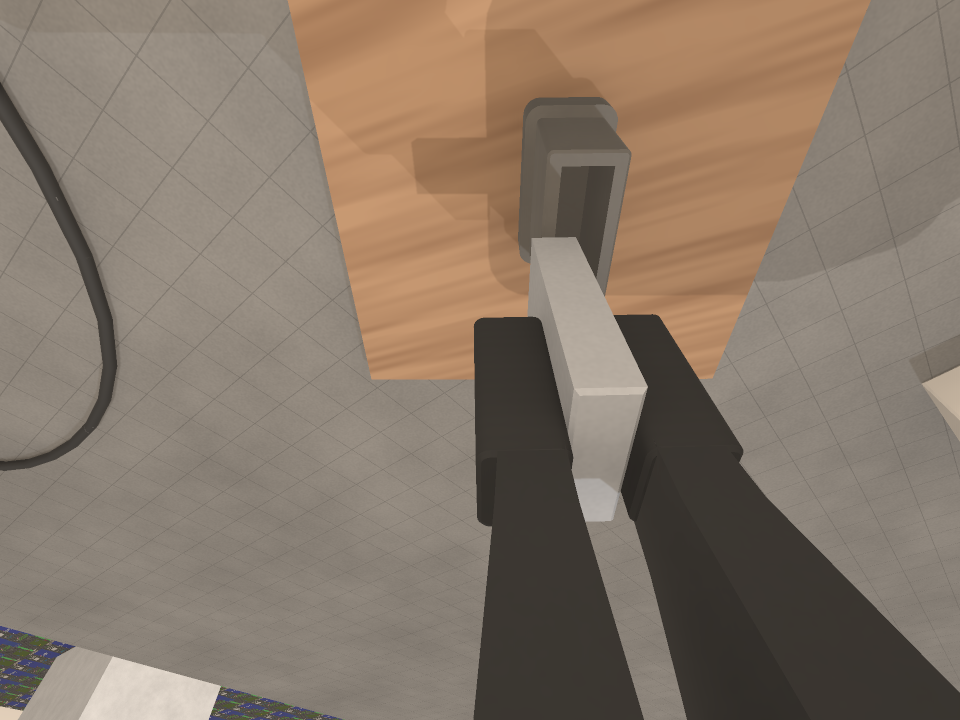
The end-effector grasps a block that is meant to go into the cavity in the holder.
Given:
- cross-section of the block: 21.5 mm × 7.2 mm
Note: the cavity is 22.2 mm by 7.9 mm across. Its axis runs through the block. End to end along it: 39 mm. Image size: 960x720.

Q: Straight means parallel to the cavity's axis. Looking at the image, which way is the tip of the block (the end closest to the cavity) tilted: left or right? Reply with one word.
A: left
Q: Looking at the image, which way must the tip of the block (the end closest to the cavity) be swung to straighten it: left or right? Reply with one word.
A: right
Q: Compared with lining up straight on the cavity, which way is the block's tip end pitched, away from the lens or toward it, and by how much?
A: Away from the lens, 3.0°
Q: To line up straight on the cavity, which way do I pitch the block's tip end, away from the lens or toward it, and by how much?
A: Toward the lens, 3.0°
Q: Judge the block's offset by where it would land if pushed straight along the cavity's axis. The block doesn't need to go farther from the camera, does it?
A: No, it doesn't.
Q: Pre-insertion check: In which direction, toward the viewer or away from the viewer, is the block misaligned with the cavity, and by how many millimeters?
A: Away from the viewer, 9 mm
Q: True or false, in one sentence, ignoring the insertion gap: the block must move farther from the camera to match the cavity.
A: False, it must not move farther from the camera.
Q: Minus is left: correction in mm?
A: 7 mm
